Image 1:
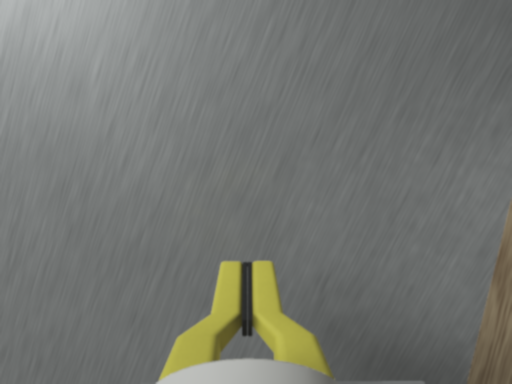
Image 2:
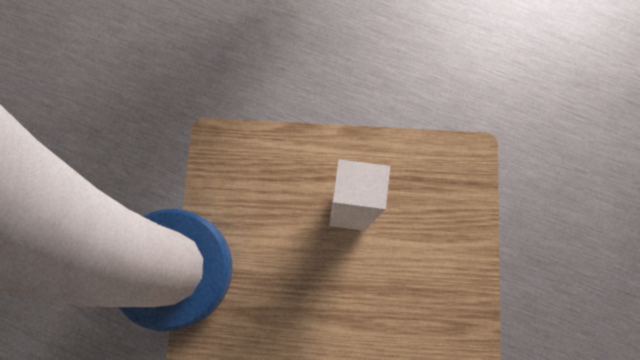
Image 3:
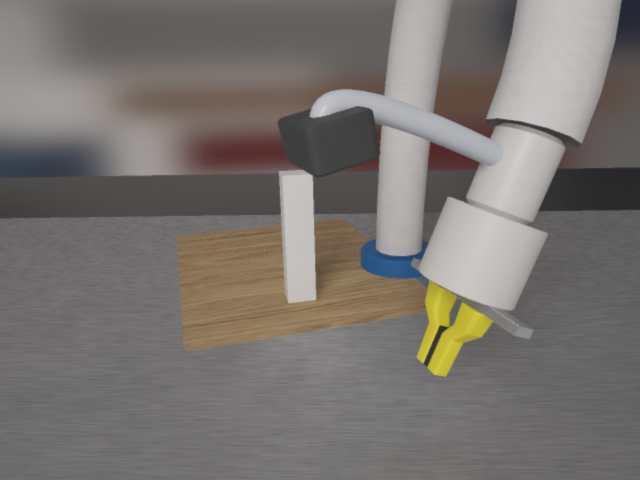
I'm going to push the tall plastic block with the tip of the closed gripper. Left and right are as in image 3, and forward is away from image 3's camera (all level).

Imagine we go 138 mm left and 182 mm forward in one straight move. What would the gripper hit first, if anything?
The tall plastic block
